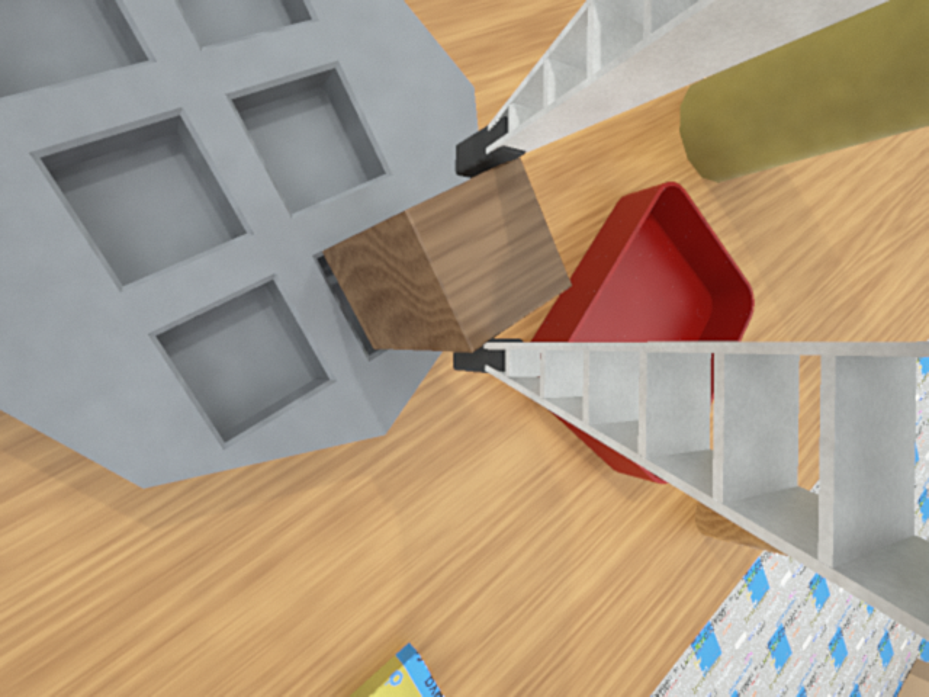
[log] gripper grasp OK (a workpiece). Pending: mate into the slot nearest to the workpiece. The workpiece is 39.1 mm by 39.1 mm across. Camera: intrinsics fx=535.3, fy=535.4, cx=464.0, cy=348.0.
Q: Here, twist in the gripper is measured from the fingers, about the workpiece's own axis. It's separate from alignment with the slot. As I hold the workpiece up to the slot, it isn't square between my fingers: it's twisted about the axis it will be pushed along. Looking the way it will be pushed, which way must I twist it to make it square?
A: Clockwise
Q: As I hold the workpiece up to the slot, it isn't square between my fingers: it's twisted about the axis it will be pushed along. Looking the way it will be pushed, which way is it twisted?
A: Counterclockwise
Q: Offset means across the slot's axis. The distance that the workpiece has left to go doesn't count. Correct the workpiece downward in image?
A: Yes
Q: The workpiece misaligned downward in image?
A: No
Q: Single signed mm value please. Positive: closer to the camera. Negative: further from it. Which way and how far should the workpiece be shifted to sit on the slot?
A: -1.2
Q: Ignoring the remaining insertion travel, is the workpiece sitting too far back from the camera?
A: No.
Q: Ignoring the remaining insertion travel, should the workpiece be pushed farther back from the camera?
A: Yes.
